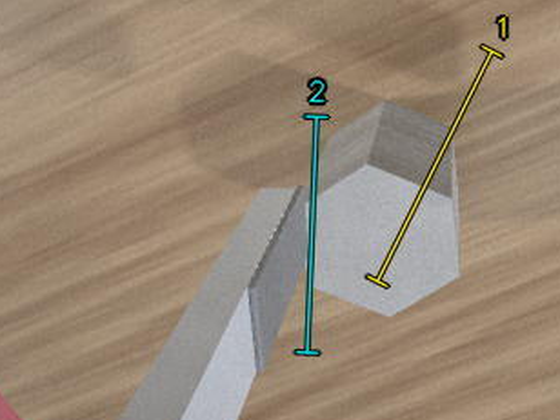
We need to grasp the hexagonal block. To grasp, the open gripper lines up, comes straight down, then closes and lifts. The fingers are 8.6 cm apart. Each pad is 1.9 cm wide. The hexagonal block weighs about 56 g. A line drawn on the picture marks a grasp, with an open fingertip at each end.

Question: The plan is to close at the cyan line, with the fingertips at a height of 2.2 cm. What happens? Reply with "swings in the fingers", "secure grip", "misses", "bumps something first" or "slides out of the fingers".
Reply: slides out of the fingers
